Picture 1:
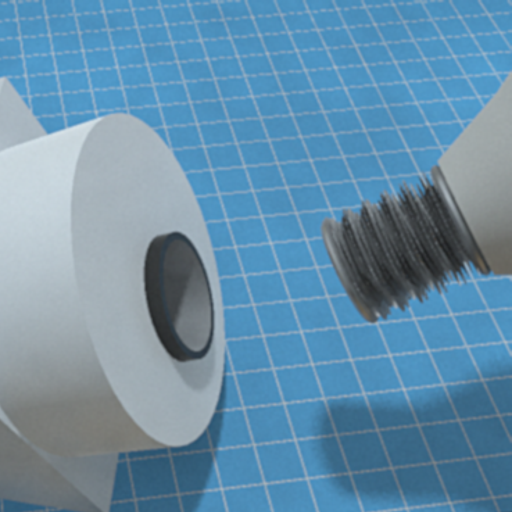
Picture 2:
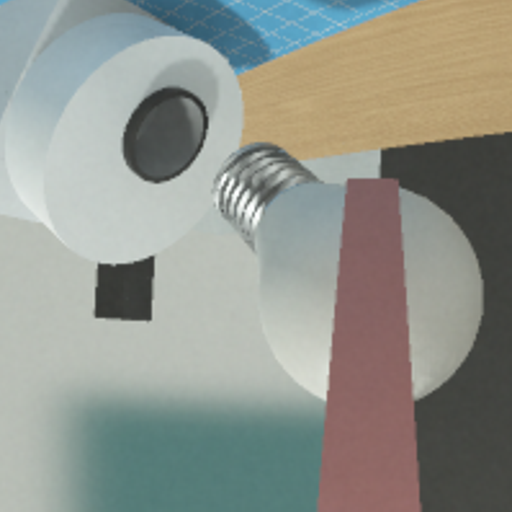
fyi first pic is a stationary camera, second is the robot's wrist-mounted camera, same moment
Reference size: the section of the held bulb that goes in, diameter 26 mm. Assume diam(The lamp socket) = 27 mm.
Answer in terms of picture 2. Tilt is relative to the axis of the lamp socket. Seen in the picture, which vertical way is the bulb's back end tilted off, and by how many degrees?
Down, 8.2°
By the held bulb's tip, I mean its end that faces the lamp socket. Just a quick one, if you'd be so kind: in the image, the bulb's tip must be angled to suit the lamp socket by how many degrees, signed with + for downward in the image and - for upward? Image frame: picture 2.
+8.2°
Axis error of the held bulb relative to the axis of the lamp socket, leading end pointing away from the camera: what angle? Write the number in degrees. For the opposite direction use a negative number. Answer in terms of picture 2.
12.0
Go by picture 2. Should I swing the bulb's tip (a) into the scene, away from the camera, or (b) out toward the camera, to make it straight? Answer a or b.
b
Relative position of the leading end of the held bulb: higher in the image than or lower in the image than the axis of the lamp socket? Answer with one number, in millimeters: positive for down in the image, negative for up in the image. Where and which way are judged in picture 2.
-2.1
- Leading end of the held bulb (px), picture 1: (345, 272)
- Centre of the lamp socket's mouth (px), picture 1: (188, 295)
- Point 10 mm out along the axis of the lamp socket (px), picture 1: (227, 287)
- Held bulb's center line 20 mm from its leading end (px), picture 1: (436, 231)
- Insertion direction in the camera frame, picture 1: [-0.85, 0.16, 0.51]
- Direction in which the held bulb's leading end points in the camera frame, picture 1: [-0.80, 0.40, 0.44]
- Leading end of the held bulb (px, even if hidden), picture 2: (251, 181)
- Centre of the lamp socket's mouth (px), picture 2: (170, 137)
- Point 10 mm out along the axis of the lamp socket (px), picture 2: (189, 150)
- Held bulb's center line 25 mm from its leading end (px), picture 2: (297, 226)
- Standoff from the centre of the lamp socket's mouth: 36.6 mm
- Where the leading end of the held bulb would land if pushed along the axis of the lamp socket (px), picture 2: (174, 132)
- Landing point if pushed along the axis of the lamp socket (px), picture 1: (191, 302)
